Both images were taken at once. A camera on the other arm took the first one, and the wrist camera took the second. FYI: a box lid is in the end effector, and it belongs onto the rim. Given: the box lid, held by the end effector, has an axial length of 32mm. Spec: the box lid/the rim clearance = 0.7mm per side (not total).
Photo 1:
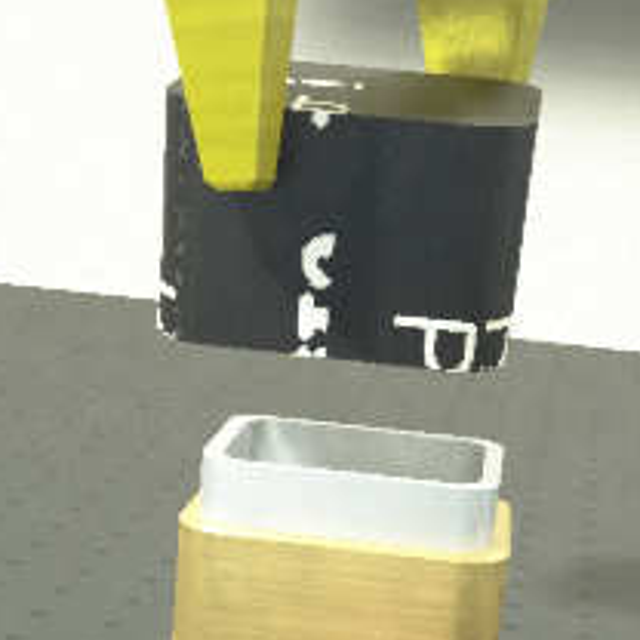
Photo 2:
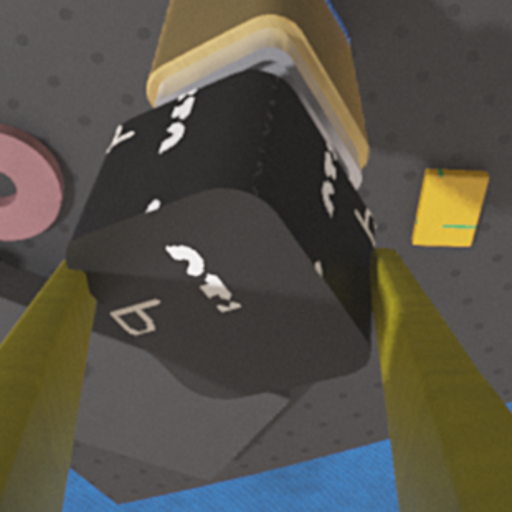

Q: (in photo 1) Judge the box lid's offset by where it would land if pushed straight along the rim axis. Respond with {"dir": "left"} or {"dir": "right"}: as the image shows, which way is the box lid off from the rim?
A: {"dir": "left"}
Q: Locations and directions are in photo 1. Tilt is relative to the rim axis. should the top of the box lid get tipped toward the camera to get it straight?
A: no
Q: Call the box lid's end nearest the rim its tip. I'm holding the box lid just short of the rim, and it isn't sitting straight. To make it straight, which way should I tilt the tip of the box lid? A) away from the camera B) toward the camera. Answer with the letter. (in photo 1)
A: B
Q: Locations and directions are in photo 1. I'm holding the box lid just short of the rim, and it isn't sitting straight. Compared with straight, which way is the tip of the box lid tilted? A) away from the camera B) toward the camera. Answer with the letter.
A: A
